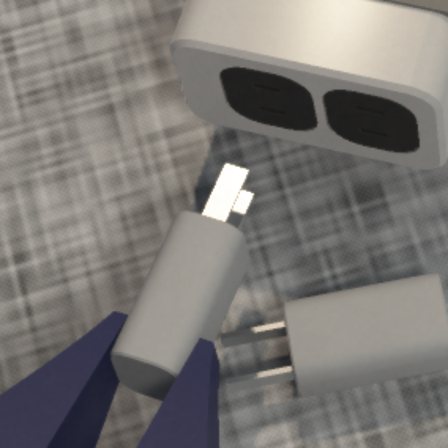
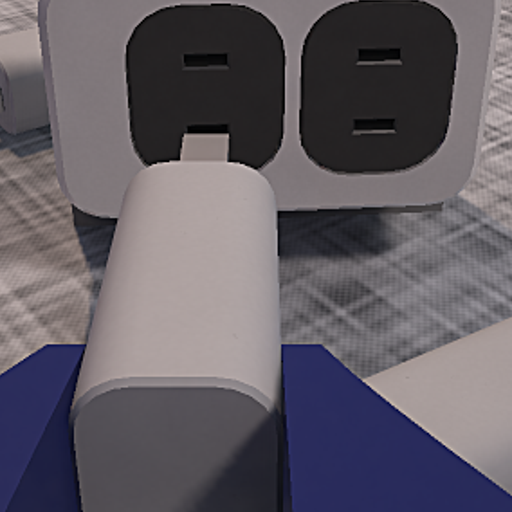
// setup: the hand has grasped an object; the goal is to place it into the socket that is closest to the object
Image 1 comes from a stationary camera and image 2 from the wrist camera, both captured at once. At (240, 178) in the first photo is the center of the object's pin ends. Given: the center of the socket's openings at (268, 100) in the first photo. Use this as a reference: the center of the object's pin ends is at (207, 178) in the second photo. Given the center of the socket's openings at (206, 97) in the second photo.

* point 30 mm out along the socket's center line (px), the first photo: (234, 199)
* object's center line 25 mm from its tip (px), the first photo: (203, 260)
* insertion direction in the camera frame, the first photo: [0.25, -0.85, 0.47]
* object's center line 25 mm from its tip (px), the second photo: (198, 273)
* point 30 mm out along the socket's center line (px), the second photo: (214, 193)
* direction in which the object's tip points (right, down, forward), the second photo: [0.00, -0.49, 0.87]
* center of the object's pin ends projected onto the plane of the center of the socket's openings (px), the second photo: (202, 106)
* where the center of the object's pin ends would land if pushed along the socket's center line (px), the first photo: (266, 102)
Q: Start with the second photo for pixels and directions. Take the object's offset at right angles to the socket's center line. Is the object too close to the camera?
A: No.
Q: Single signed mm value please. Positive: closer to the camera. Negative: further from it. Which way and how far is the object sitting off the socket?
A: -1.6
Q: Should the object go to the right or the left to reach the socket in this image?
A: The right
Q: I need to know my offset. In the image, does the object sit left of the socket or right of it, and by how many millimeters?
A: Left of it, 0.8 mm
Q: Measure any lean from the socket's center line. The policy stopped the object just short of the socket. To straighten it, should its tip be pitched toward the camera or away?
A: Its tip should be pitched toward the camera.
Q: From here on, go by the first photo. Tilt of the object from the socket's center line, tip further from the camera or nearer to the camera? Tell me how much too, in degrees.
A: 2° further
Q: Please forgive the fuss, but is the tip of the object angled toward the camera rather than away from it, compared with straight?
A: No
